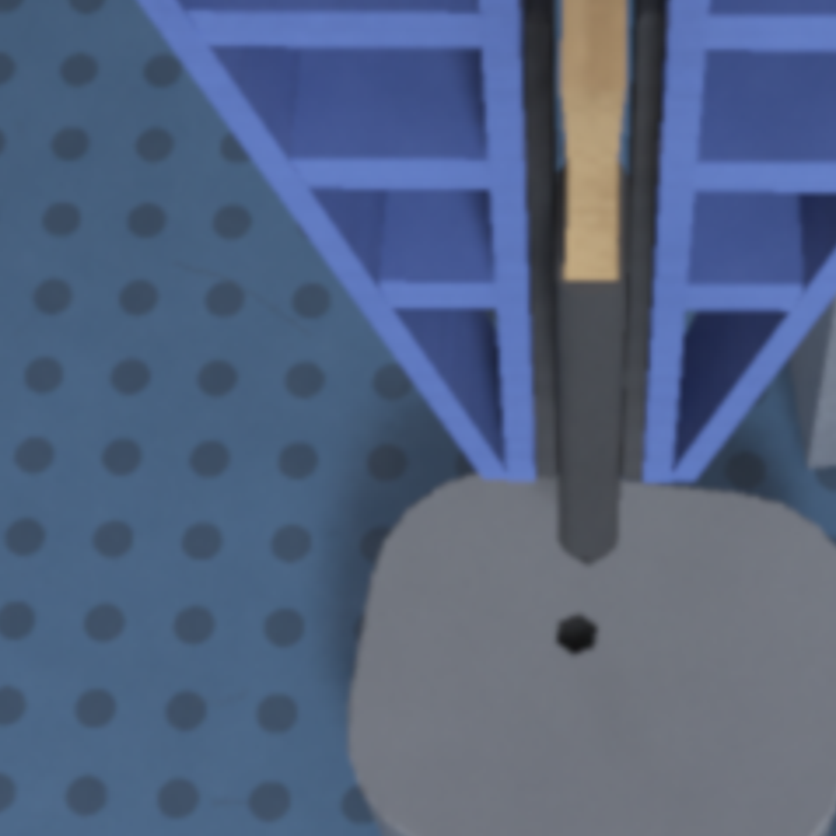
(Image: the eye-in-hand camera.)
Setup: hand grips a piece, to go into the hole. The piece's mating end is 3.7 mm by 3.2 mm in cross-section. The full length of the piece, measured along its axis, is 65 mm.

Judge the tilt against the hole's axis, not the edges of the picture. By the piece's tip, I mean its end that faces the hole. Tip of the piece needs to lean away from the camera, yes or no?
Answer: No

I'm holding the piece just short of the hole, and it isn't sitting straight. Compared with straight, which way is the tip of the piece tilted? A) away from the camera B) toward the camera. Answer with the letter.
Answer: A

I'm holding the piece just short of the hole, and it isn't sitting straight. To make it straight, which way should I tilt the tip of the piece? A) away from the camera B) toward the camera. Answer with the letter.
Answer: B

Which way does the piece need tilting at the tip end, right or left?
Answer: Right

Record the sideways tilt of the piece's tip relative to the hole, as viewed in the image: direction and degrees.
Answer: Left, 2°

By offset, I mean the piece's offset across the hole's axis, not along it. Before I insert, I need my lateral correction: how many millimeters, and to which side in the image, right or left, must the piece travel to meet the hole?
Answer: 1.5 mm, left

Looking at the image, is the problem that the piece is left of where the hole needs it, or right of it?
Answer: It's right of it.

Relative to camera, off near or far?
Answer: Far
